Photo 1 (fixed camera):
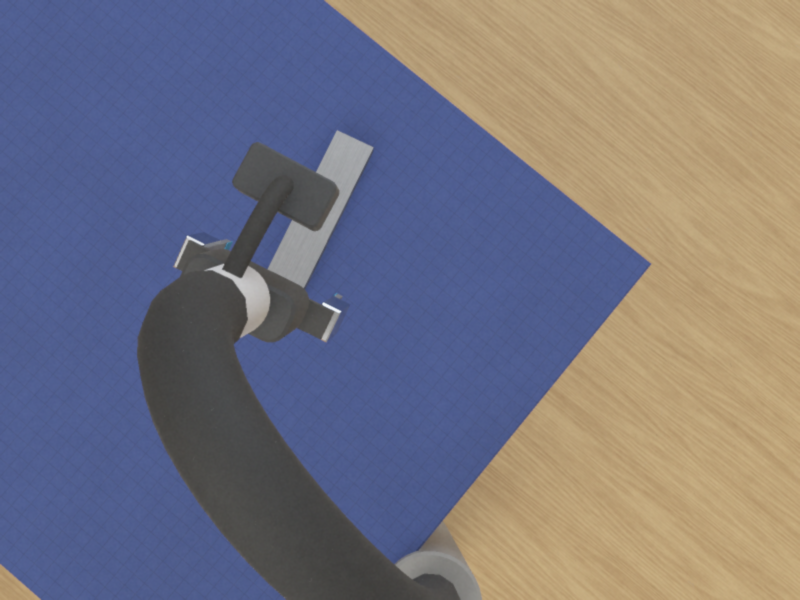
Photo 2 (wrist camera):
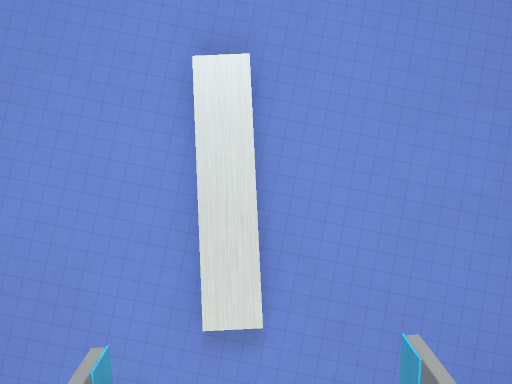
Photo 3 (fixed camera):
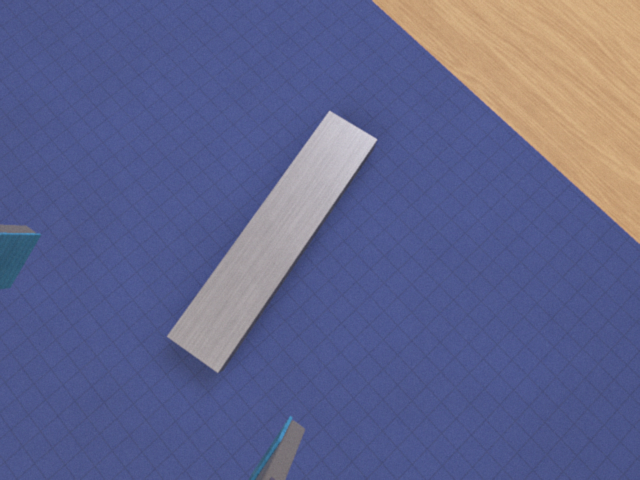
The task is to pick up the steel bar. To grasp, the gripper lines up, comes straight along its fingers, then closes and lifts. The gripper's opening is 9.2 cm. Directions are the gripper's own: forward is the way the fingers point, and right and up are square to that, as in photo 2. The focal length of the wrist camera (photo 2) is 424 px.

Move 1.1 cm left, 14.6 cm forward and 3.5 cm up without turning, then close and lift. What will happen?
It's held firmly, and lifts cleanly.
